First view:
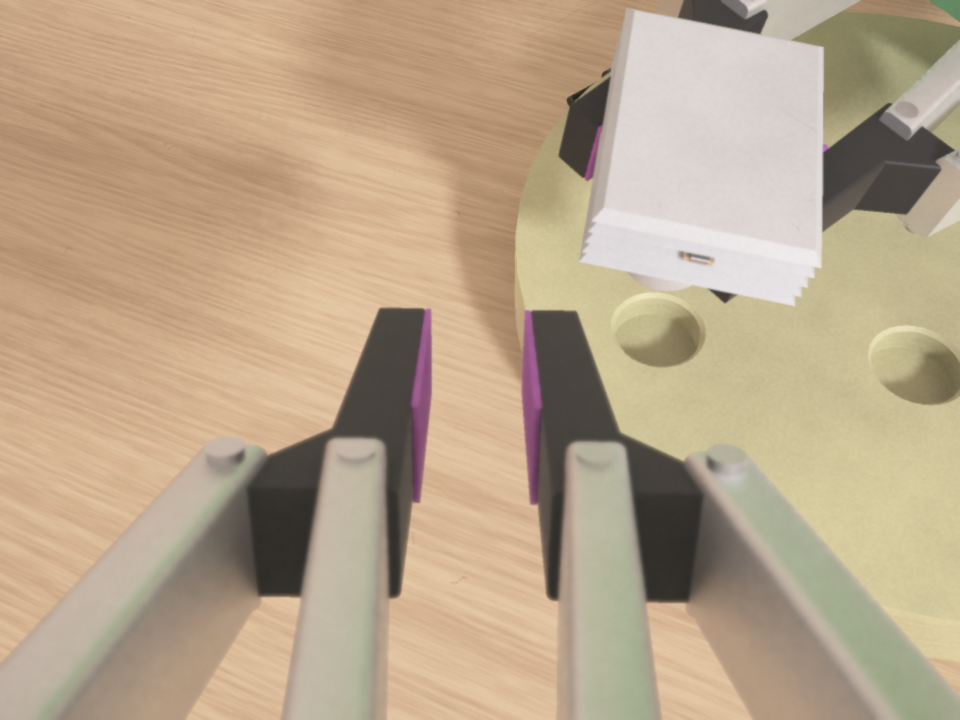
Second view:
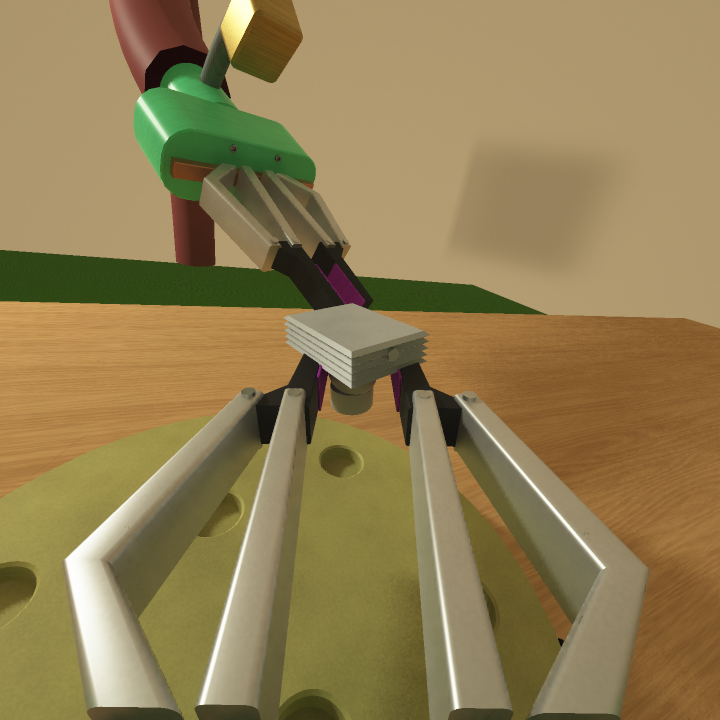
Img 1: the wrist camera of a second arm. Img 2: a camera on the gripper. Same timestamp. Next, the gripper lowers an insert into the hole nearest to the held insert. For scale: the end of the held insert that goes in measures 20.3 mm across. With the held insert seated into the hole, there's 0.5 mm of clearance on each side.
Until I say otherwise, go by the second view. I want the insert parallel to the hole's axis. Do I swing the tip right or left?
Left

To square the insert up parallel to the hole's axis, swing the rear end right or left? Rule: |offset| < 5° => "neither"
Right

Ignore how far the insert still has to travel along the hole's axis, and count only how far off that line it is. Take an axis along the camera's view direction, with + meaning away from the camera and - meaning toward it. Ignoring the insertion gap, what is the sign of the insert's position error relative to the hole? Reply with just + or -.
+

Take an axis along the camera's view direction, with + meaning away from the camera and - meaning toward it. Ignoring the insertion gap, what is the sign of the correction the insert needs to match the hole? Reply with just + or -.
-
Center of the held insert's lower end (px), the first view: (661, 254)
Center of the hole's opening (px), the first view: (658, 328)
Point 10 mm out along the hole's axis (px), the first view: (663, 303)
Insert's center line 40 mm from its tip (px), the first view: (716, 125)
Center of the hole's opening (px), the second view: (341, 460)
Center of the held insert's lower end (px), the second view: (351, 403)
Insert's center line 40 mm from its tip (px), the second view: (352, 324)
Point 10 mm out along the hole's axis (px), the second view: (344, 444)
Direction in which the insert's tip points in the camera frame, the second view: [-0.01, 0.90, 0.43]
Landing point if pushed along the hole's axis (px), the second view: (342, 453)
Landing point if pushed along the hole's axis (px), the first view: (643, 339)

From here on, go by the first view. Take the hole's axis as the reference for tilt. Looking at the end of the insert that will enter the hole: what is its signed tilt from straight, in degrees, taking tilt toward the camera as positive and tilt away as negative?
-5°

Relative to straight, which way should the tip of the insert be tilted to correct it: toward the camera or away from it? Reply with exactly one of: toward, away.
toward
